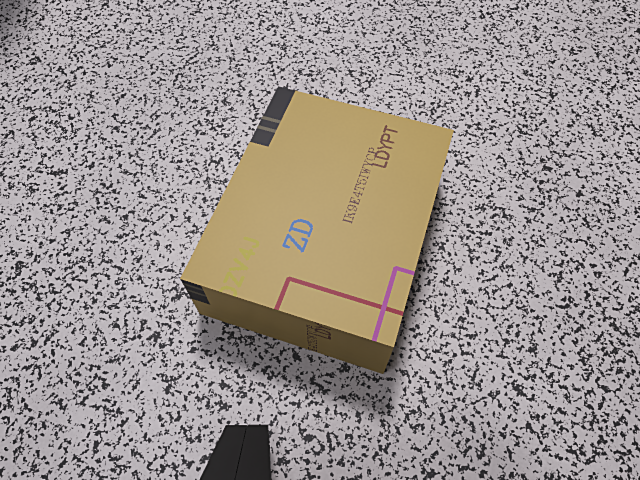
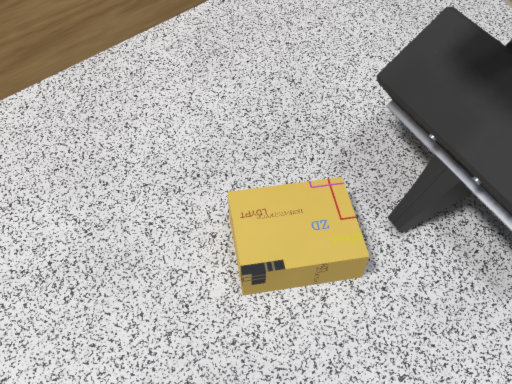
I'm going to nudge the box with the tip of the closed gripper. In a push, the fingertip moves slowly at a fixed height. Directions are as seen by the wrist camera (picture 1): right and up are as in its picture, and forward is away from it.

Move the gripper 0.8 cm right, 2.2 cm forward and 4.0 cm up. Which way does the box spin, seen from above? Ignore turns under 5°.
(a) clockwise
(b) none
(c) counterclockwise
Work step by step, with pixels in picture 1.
The push goes from (248, 438) to (285, 269).
In picture 1, it goes mostly up.
The center of mass is at (327, 221). Projected to the push's height, it's at (327, 232).
The push's line passes left of the center of mass.
Pushing up, left of the center of mass, turns it clockwise.
Answer: a
